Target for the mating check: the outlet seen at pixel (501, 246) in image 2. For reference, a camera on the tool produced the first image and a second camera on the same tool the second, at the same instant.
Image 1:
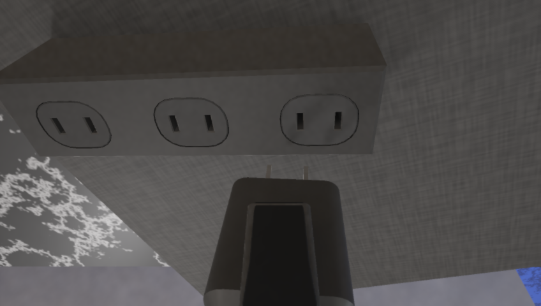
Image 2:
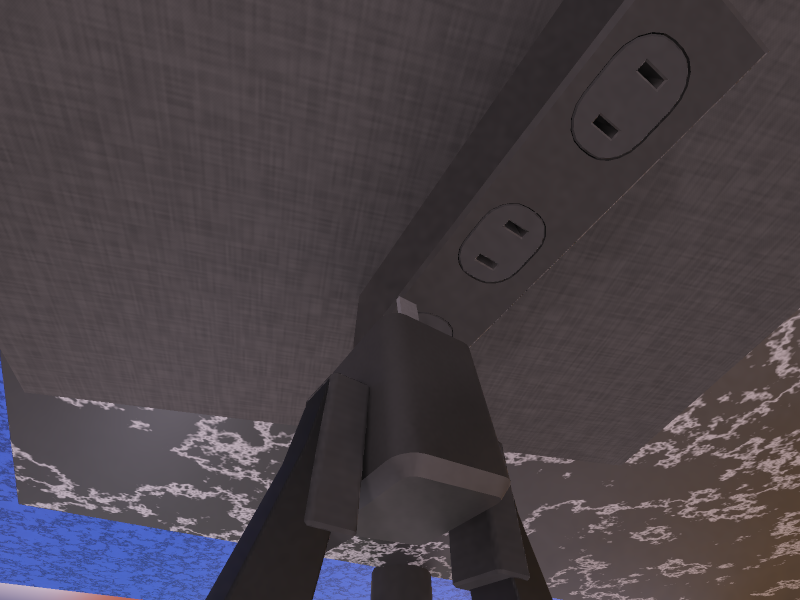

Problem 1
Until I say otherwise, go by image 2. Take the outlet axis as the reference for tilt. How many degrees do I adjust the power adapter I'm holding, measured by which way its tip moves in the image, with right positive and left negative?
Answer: 3°

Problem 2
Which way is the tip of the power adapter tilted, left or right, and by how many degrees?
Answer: Left, 3 degrees

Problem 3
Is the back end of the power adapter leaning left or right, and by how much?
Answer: Right, 3°

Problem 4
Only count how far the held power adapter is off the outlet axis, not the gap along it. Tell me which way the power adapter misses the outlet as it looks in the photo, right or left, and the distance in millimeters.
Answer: Left, 35 millimeters

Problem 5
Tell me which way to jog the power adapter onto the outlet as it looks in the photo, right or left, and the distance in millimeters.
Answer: Right, 35 millimeters

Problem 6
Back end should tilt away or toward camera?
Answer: toward

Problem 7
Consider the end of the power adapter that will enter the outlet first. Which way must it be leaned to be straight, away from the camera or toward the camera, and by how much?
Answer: Away from the camera, 3°

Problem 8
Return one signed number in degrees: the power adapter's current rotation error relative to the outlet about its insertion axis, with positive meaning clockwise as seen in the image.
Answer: 3

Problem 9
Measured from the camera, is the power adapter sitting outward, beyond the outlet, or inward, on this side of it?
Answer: Outward

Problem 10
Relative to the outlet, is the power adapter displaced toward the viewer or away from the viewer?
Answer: Away from the viewer
